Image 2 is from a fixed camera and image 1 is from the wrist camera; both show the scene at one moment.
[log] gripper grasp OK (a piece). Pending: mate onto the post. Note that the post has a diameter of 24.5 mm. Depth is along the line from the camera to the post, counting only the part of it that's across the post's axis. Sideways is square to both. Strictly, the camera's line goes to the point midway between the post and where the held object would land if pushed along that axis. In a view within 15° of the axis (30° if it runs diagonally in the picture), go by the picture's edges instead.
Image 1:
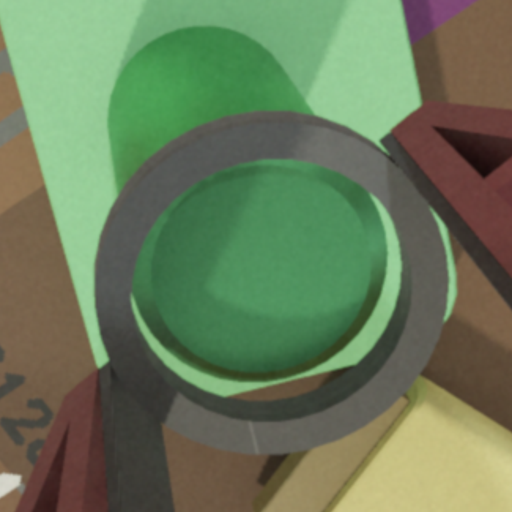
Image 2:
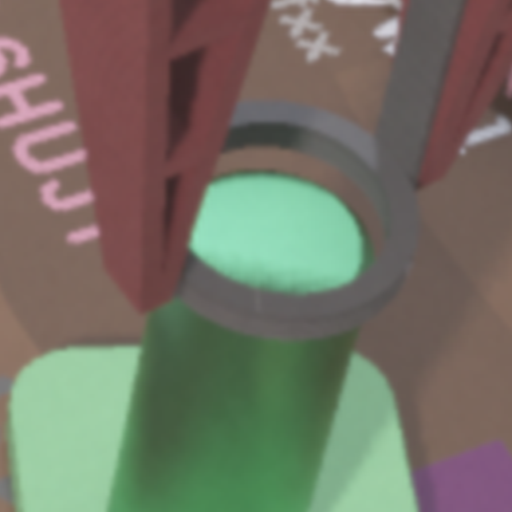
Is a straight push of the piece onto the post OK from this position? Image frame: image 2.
Yes. It's lined up and straight, so slide it straight on.
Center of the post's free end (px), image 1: (261, 271)
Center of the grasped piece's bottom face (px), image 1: (264, 276)
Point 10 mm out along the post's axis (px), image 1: (276, 311)
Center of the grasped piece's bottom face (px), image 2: (275, 231)
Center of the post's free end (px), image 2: (272, 239)
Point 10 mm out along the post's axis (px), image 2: (286, 183)
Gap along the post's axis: 1.5 mm
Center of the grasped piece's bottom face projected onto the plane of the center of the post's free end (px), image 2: (273, 239)
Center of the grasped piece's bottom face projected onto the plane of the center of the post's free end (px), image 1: (262, 270)
